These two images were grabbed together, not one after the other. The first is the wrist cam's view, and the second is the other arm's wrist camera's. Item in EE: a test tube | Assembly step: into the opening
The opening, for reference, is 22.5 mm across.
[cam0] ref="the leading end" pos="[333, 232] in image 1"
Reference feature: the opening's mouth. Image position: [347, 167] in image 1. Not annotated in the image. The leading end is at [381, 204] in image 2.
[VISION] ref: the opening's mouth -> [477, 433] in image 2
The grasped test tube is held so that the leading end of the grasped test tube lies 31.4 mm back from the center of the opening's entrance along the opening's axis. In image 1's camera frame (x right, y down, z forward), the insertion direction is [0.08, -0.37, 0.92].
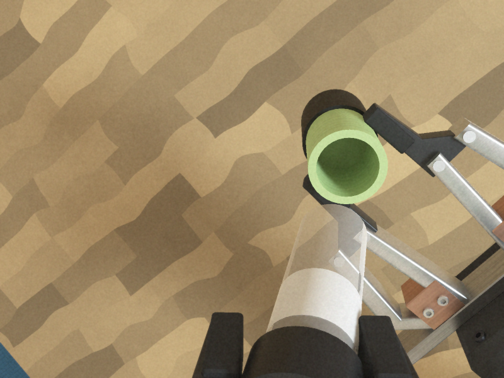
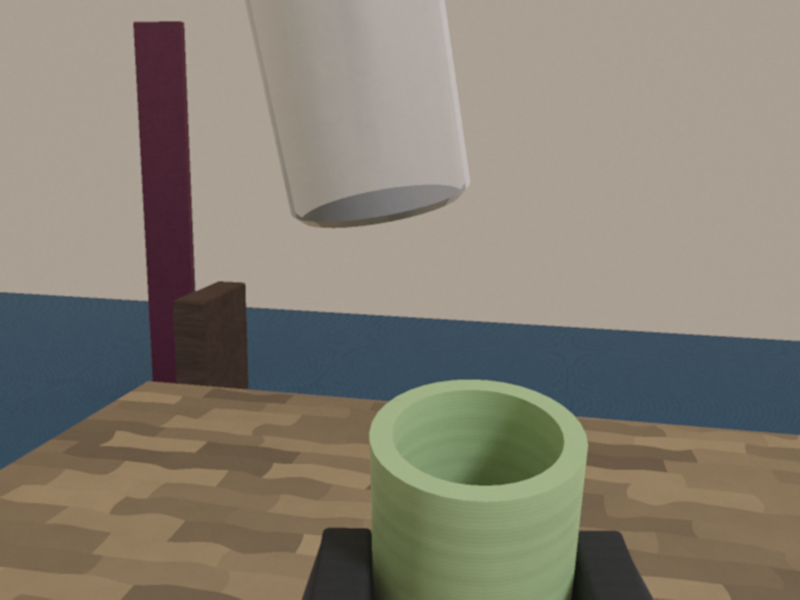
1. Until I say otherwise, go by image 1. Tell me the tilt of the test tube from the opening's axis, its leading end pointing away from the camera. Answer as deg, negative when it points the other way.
-2
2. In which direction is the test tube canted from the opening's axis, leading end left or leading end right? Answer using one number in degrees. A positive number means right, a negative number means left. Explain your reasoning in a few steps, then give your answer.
Leading end at [333, 232]
50 mm back along its center line: [310, 346]
If it were straight, that would be at [349, 336]
The difference has a component of 41.0 px left
At about 4.54 px/mm, that's 41.0 / 4.54 = 9.0 mm
Its tail end leans asin(9.0 / 50) = 10° that way, so its leading end points right
Answer: 10
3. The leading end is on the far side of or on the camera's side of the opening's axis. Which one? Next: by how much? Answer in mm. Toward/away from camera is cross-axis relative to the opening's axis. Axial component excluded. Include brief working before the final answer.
Image 1: leading end at [333, 232], opening at [347, 167]
Image 2: leading end at [381, 204], opening at [477, 433]
Let g be the gap along the axis, d the offset away from image 1's camera, and s the offset to the right in image 1
s ≈ -9.3 mm
In image 1 it looks 17.8 mm out along the axis: 0.35 g + 0.93 d + 0.07 s = 17.8
In image 2 it looks 25.2 mm out along the axis: 0.84 g - 0.47 d - 0.28 s = 25.2
Solving: g = 31.4 mm, d = 8.0 mm
Answer: 8.0 mm to the far side
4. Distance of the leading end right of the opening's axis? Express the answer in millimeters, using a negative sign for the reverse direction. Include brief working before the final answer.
Leading end at [333, 232], opening at [347, 167]
Gap along the axis ≈ 31.4 mm
Pushed straight in, it lands at [326, 193]
Its miss has a component of 26.0 px left
Scale that way ≈ 2.79 px/mm
Offset = 26.0 / 2.79 = 9.3 mm
Answer: -9.3
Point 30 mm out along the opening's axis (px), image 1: [357, 201]
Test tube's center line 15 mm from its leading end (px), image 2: [357, 70]
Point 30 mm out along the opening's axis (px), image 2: [486, 214]
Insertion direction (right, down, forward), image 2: [0.00, 0.91, 0.40]
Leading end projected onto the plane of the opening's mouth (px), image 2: [384, 436]
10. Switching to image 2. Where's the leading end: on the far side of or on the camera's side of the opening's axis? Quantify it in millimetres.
1.2 mm to the camera's side
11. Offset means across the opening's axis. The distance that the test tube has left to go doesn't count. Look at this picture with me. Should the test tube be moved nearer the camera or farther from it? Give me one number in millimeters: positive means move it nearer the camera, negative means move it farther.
-1.2 mm
